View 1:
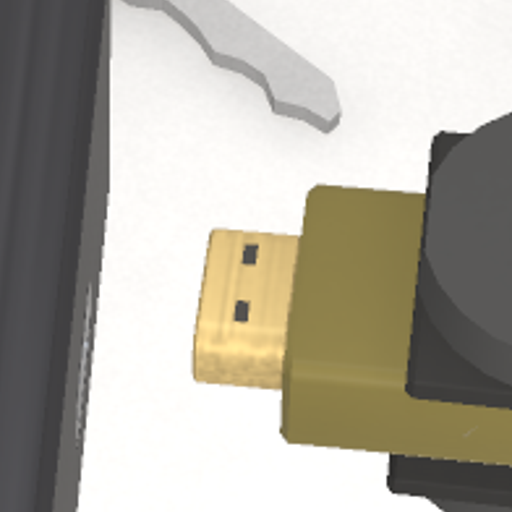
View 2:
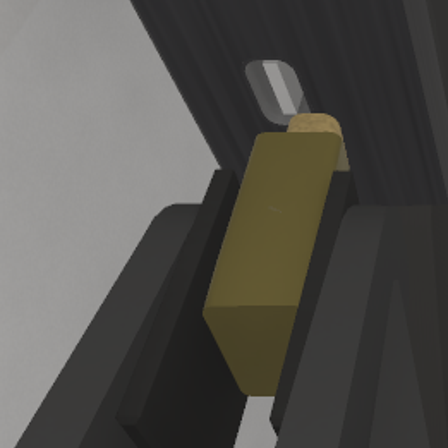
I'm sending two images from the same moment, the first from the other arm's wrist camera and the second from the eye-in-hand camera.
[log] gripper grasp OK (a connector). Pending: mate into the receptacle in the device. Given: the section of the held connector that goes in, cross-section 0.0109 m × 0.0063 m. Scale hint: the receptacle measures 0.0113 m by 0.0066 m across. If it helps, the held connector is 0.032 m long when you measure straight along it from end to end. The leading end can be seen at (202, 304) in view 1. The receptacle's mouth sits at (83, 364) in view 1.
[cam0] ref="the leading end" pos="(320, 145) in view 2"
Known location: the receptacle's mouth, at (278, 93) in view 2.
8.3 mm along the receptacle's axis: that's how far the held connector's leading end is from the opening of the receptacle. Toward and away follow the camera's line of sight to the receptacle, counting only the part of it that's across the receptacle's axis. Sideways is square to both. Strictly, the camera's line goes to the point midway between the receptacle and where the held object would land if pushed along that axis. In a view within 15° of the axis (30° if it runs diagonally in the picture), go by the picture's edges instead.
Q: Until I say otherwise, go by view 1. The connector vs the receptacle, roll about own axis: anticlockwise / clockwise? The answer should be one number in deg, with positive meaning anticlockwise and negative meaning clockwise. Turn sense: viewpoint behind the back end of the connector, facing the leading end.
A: -4
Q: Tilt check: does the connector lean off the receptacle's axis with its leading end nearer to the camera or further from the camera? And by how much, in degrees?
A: Further, 4°
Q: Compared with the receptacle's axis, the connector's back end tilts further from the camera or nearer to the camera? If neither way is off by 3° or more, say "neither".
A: Nearer
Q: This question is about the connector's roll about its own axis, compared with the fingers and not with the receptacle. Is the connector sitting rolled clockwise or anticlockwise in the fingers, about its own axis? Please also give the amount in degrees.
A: 0°
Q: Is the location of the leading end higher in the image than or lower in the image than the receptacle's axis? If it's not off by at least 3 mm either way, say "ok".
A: Higher
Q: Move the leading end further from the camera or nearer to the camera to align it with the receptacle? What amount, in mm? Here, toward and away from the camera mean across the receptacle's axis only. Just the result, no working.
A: Further, 5.0 mm
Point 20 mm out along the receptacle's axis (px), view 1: (357, 384)
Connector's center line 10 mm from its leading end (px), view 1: (343, 317)
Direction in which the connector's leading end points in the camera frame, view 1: [-0.98, -0.11, 0.14]
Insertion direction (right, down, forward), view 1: [-0.99, -0.08, 0.07]
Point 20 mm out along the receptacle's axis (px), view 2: (240, 206)
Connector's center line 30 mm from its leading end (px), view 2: (275, 339)
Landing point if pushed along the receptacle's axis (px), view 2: (332, 101)
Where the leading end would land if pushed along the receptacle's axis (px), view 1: (84, 296)
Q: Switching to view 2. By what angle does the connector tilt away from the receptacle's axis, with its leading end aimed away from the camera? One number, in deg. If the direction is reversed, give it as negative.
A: 4
